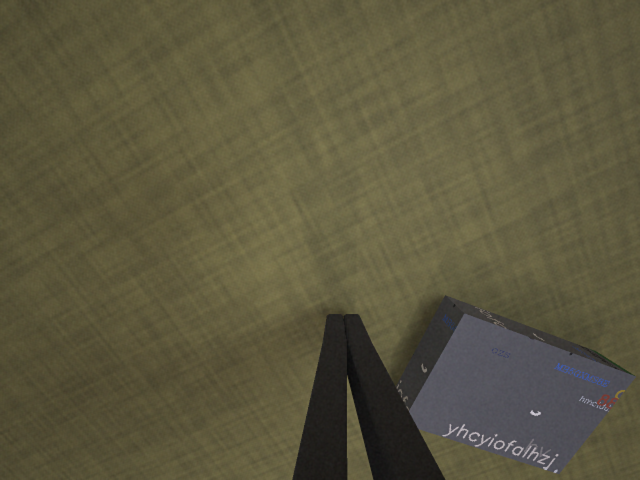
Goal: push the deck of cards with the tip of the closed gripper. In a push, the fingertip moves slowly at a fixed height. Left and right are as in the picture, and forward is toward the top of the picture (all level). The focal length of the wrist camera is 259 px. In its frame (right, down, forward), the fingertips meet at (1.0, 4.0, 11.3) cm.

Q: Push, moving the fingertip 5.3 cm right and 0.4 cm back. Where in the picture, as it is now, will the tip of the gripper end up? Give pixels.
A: (463, 338)

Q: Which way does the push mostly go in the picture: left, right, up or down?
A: right

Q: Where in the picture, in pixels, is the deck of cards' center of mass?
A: (502, 386)

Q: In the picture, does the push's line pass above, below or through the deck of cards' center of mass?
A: Above it

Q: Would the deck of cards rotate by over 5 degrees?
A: Yes.

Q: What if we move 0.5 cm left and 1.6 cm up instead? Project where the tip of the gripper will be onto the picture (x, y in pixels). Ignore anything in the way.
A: (332, 354)

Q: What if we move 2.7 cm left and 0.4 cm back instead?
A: (280, 338)
